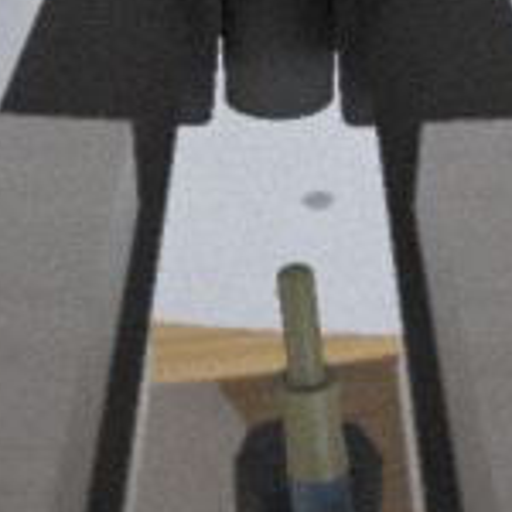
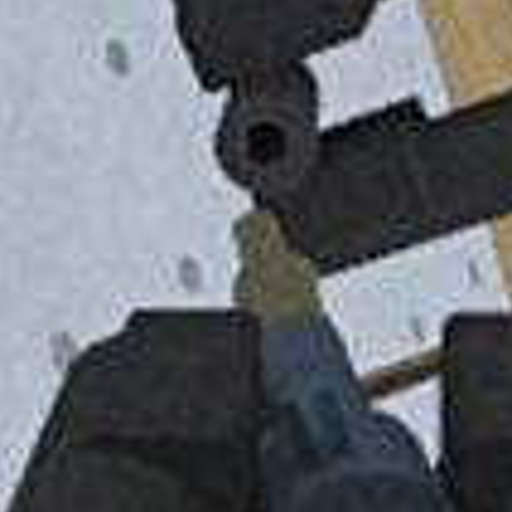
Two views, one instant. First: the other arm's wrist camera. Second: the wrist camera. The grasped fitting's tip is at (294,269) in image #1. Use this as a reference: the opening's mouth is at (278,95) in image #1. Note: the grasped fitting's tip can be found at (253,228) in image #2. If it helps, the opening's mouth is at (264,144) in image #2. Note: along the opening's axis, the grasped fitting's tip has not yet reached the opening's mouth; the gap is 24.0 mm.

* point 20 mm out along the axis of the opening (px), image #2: (253,199)
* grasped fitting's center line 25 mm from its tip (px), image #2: (290,333)
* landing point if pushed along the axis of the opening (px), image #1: (294,93)
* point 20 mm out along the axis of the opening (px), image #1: (280,244)
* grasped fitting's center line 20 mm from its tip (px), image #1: (310,404)
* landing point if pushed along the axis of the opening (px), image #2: (267,159)

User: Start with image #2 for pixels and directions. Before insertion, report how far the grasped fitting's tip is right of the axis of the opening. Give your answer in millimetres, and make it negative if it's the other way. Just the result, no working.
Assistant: +1

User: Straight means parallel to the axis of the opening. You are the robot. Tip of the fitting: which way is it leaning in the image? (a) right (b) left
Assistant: b

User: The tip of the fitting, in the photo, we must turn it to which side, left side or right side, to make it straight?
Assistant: right

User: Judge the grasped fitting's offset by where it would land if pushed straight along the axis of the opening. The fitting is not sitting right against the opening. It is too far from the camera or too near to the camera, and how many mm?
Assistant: Too far from the camera, by 2 mm.

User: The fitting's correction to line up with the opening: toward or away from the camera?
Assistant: Toward
